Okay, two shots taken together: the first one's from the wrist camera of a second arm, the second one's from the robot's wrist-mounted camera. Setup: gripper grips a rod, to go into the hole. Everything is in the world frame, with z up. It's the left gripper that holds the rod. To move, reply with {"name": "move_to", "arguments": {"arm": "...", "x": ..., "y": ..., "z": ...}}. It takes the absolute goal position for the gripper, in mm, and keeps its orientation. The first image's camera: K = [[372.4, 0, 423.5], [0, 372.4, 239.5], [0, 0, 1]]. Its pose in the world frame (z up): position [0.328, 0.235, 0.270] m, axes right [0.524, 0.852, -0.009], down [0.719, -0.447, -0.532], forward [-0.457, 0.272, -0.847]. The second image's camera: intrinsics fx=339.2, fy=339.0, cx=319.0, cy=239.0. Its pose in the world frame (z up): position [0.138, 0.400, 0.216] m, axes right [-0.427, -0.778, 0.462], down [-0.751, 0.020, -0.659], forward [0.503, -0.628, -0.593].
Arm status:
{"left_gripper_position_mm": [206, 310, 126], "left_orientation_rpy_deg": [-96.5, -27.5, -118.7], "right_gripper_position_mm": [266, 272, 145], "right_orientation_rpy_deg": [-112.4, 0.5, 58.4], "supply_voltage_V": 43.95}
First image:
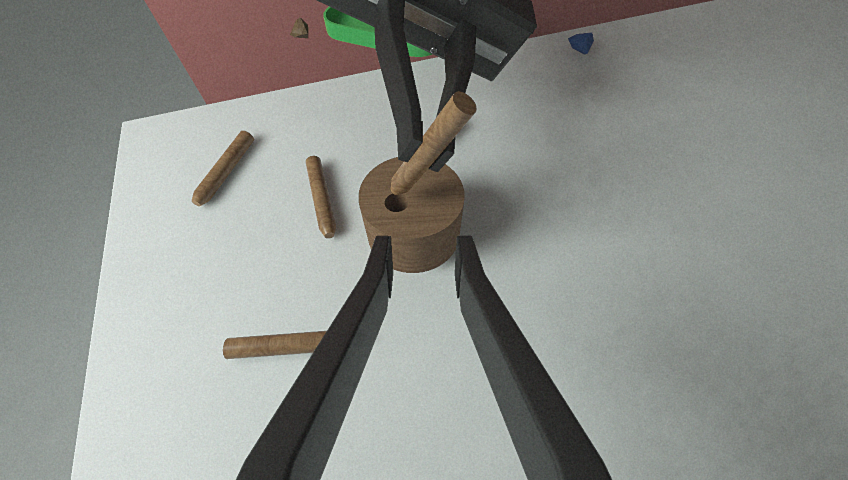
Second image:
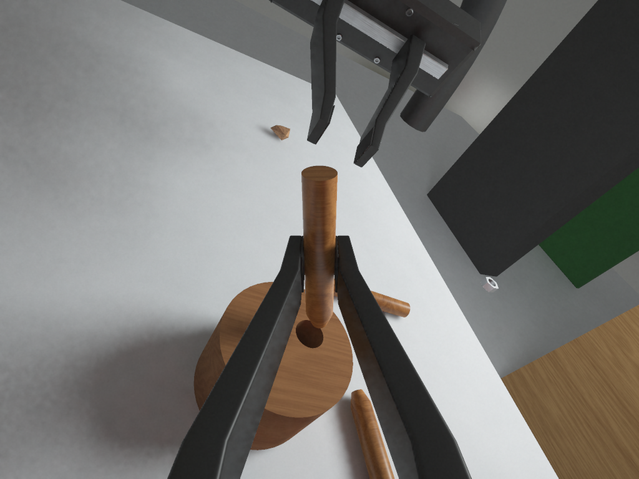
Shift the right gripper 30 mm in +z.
{"name": "move_to", "arguments": {"arm": "right", "x": 266, "y": 272, "z": 175}}
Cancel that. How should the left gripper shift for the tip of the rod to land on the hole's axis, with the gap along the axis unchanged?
{"name": "move_to", "arguments": {"arm": "left", "x": 206, "y": 309, "z": 126}}
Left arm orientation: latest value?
[-96.5, -27.5, -118.7]
